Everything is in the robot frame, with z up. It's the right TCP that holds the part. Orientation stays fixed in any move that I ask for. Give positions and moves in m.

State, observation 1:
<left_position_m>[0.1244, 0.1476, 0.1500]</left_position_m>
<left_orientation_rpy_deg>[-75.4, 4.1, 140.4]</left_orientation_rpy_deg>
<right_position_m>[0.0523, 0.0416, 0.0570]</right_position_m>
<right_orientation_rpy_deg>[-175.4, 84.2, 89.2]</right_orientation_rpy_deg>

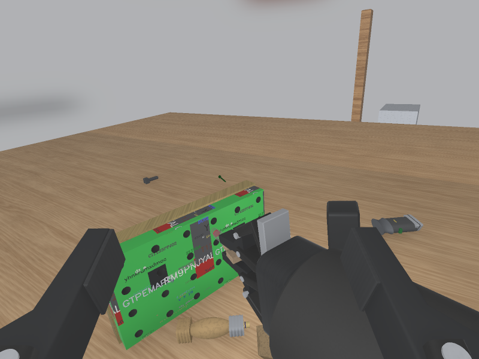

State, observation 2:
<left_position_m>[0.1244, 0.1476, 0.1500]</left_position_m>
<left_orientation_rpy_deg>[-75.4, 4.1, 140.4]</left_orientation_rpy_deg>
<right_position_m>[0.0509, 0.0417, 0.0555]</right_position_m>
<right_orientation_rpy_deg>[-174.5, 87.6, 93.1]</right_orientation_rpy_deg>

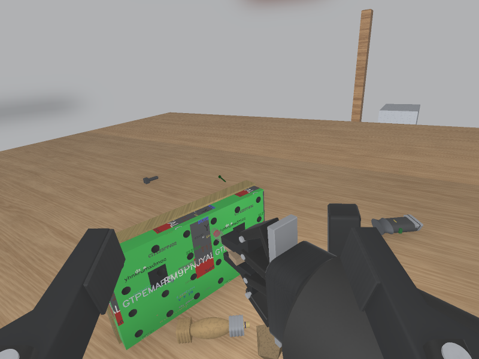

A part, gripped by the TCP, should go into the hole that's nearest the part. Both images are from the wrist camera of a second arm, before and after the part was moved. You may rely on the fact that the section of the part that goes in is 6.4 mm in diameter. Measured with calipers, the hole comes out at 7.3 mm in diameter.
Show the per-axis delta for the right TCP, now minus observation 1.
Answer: [-0.0014, 0.0001, -0.0015]

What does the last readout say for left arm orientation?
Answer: [-75.4, 4.1, 140.4]
